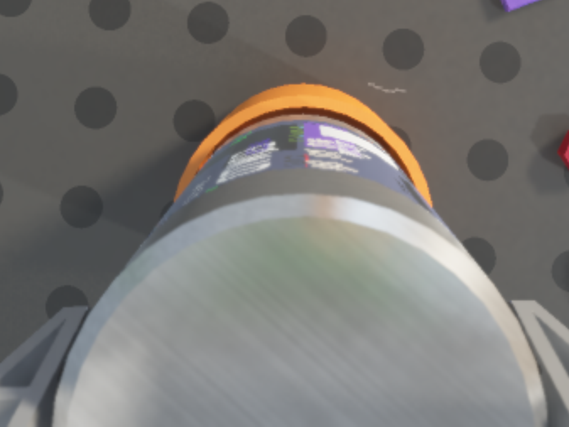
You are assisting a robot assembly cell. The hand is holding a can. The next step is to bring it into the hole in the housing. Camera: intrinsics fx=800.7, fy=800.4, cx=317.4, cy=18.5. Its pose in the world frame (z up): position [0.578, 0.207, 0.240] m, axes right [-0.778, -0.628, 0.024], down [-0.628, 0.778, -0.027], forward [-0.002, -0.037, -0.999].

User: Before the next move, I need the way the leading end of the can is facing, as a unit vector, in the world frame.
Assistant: [0.00, 0.00, -1.00]
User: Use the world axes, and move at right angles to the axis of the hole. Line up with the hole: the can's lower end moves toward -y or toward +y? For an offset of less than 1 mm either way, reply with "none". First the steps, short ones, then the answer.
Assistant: Move to the right ≈ 0.6 mm, along [-0.78, -0.63, 0.00]
Move toward the bottom of the picture ≈ -0.2 mm, along [-0.63, 0.78, 0.00]
y: 0.6 × -0.63 + -0.2 × 0.78 = -0.5 mm
So: none
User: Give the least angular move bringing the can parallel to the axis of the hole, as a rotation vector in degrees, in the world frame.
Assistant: [0, 0, 0]
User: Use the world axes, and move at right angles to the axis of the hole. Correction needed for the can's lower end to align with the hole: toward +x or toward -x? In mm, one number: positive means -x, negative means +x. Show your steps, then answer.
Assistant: Move to the right ≈ 0.6 mm, along [-0.78, -0.63, 0.00]
Move toward the bottom of the picture ≈ -0.2 mm, along [-0.63, 0.78, 0.00]
x: 0.6 × -0.78 + -0.2 × -0.63 = -0.3 mm
So: 0.3
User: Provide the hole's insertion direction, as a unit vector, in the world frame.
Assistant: [0.00, 0.00, -1.00]
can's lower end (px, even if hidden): (300, 230)
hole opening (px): (302, 226)
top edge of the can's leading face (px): (300, 122)
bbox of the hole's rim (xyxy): [183, 106, 422, 347]
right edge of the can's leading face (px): (407, 229)
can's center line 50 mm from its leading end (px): (300, 298)
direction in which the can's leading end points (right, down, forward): [-0.02, 0.03, 1.00]
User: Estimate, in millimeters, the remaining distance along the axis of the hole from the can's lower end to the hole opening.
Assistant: Can't tell exactly when looking along the axis: probably 0 to 5 mm. A look from the side would settle it.
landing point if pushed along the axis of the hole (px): (300, 227)
